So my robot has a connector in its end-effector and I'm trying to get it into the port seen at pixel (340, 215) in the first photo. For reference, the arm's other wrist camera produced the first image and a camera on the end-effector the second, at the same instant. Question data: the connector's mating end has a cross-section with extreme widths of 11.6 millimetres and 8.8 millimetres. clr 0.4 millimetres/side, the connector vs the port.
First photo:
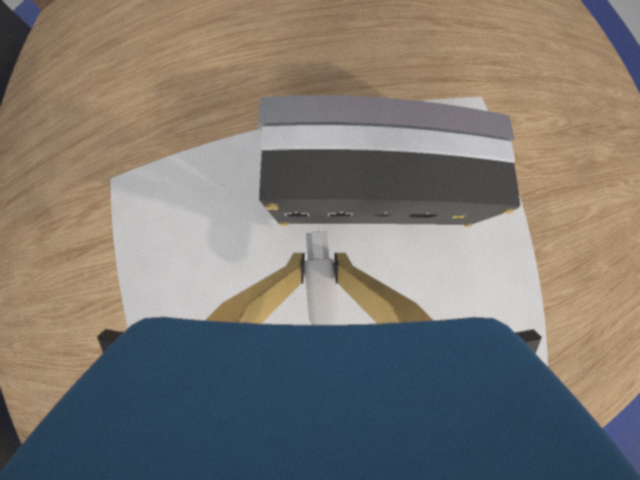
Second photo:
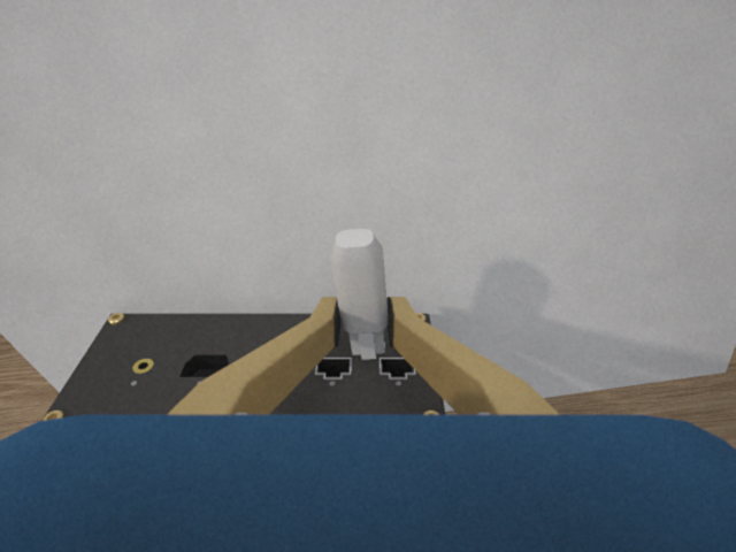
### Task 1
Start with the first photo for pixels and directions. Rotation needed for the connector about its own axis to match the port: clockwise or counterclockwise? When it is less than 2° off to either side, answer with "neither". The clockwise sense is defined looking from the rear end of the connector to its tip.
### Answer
neither
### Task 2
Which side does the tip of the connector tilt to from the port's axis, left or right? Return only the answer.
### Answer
Left
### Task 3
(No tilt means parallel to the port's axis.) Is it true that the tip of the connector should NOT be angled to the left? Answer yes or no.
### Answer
yes
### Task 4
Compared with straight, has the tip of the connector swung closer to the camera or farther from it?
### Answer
farther
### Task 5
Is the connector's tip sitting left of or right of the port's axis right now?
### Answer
Left
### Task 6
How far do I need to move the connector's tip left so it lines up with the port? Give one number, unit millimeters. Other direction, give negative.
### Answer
-13.2
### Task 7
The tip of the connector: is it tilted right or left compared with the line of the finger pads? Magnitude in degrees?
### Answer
5° left
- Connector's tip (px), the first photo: (316, 233)
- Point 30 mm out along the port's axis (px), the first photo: (340, 269)
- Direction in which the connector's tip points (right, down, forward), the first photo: [-0.09, -0.97, 0.24]
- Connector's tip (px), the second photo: (368, 347)
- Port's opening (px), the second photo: (333, 365)
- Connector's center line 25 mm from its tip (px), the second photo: (362, 300)
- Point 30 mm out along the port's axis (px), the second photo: (330, 306)
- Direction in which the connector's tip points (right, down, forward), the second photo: [0.09, 0.71, 0.70]
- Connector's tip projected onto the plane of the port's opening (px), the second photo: (368, 366)
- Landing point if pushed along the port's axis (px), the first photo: (316, 214)
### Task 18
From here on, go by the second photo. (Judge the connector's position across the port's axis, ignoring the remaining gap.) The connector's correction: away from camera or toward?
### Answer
Away from the camera.
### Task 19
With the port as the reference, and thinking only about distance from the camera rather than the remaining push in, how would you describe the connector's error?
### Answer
Closer to the camera than the target
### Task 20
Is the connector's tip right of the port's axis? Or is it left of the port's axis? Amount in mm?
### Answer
13.2 mm right
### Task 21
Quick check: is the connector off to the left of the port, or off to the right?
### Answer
It's off to the right.
